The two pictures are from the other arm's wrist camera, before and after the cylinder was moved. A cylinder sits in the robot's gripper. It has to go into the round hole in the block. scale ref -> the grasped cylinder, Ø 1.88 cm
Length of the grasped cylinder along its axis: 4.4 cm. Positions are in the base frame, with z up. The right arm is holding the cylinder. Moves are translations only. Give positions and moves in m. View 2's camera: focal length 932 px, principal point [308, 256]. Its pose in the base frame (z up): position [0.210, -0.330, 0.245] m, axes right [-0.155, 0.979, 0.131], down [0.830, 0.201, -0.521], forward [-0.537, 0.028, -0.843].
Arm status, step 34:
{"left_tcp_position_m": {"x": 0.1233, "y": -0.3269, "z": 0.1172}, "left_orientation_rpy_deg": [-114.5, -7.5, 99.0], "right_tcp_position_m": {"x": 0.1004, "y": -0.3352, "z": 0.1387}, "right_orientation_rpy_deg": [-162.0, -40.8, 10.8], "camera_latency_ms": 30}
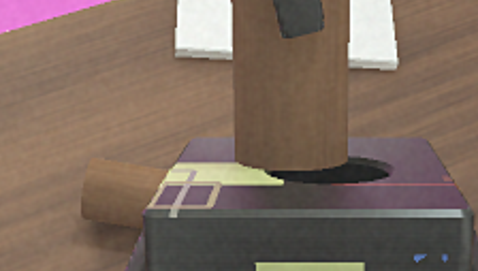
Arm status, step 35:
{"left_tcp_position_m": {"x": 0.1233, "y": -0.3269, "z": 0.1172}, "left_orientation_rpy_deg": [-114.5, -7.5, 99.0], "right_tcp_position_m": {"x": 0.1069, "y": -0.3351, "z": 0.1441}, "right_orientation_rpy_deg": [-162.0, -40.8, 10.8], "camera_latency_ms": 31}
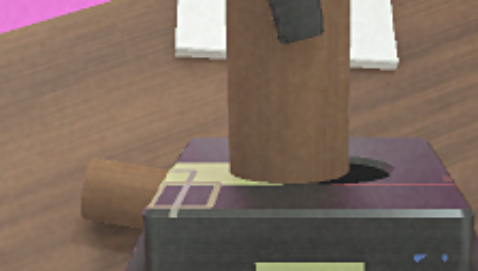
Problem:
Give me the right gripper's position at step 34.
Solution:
{"x": 0.1004, "y": -0.3352, "z": 0.1387}
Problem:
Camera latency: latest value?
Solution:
31 ms
